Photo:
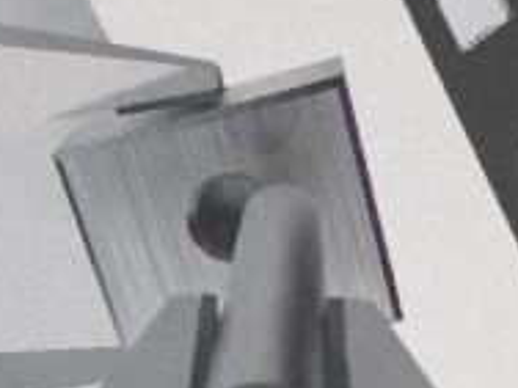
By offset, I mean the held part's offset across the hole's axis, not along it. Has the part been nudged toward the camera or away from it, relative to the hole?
Toward it
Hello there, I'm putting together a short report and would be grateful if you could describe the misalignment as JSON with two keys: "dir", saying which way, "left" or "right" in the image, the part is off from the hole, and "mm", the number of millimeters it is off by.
{"dir": "right", "mm": 8}
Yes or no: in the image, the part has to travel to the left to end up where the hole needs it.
Yes
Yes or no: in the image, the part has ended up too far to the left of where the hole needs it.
No
